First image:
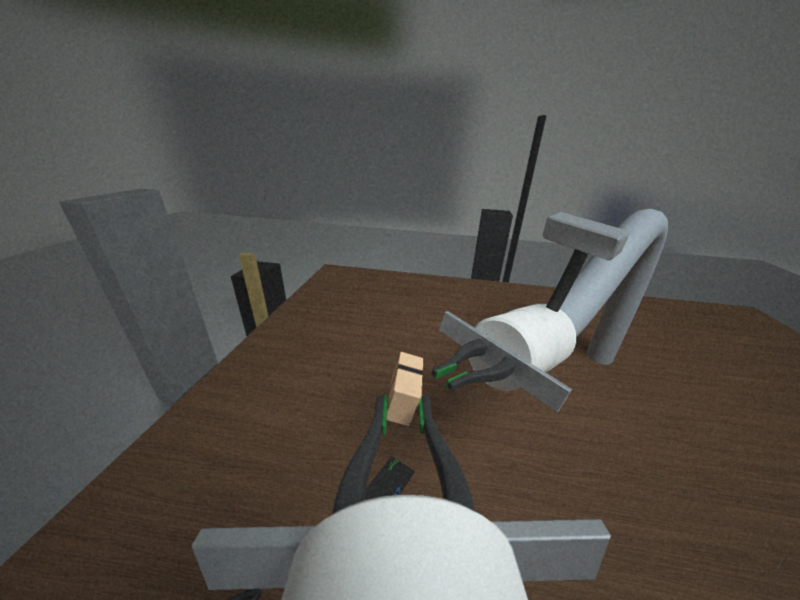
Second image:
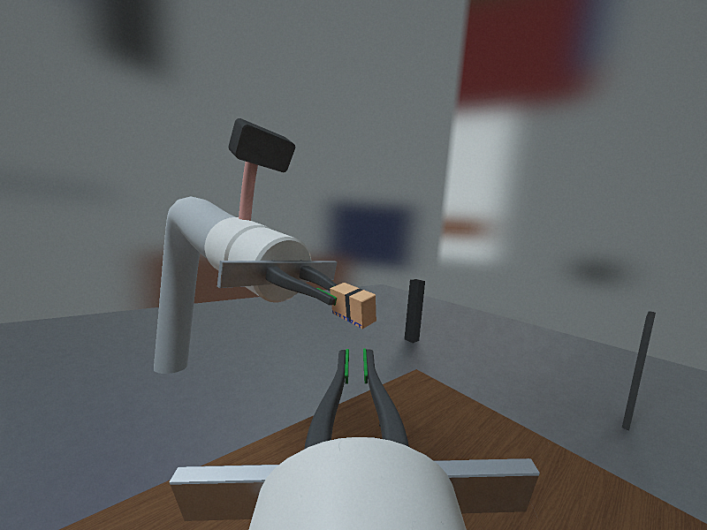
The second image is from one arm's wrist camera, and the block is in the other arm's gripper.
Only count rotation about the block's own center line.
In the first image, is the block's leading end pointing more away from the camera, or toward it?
away

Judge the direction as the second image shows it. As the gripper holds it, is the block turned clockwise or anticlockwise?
anticlockwise
